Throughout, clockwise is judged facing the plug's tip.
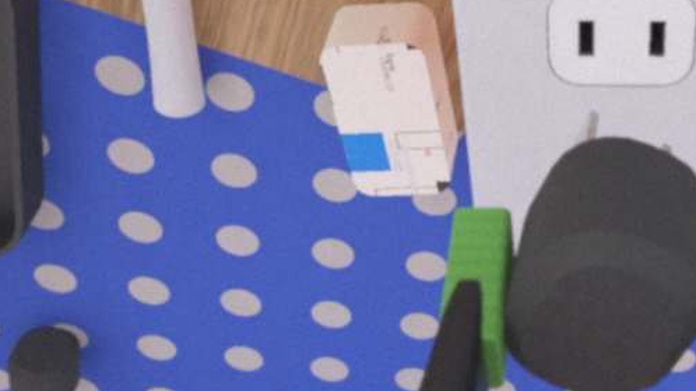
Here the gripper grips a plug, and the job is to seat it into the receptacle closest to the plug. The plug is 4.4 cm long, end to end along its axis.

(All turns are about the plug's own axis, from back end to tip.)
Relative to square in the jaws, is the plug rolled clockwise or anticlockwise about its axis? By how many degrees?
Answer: anticlockwise, 26°
